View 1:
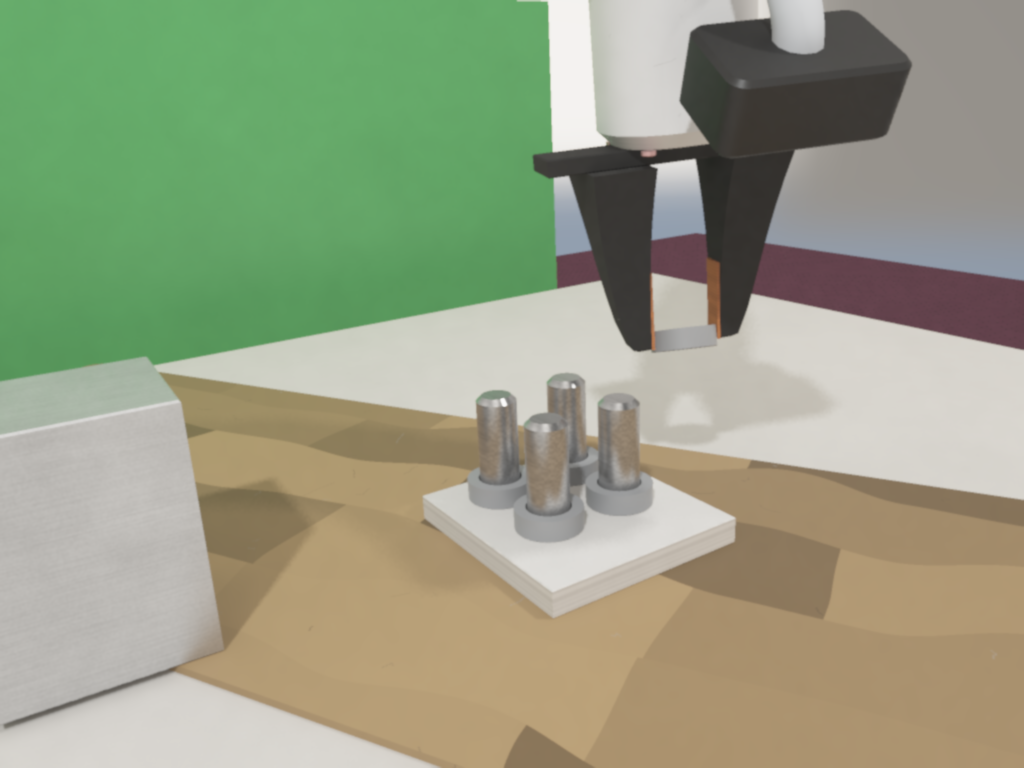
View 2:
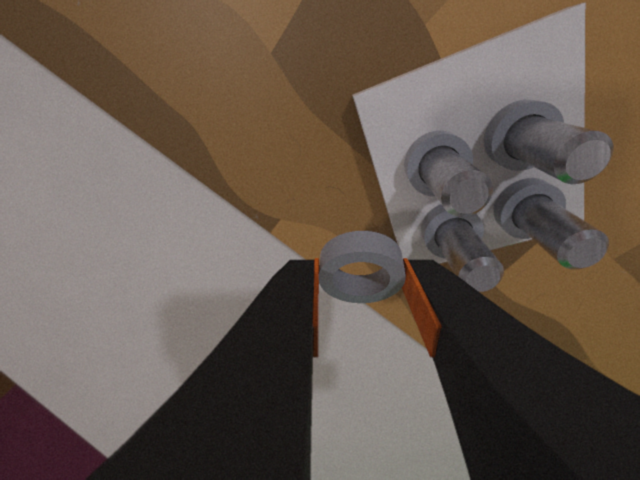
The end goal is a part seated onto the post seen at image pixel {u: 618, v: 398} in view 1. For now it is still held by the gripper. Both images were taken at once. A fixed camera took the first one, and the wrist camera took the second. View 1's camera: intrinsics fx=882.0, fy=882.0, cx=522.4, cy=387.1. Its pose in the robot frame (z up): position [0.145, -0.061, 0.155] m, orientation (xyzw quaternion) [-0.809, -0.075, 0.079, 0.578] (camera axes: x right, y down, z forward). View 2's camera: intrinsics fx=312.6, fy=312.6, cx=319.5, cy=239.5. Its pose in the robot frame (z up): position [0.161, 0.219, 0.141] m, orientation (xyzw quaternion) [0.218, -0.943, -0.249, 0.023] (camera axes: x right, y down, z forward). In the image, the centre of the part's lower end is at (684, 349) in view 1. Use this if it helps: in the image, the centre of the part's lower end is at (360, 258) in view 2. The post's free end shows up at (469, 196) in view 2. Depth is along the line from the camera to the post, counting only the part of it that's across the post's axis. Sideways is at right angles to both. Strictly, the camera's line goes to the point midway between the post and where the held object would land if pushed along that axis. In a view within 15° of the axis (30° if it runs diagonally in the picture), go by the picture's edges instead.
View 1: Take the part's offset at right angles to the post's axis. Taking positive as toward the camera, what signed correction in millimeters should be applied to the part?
+27 mm
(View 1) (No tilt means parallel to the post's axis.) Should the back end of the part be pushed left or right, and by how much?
Right, 6°
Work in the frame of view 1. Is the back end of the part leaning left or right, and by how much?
Left, 6°
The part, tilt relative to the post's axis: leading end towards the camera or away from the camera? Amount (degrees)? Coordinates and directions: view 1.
Towards, 17°
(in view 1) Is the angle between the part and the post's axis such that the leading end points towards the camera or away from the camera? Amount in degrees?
Towards, 17°
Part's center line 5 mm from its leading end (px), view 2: (360, 272)
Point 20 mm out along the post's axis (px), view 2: (498, 226)
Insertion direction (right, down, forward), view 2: [0.07, -0.48, 0.88]
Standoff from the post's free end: 10 mm
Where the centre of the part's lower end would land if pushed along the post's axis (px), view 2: (358, 242)
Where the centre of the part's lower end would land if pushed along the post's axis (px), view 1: (683, 374)
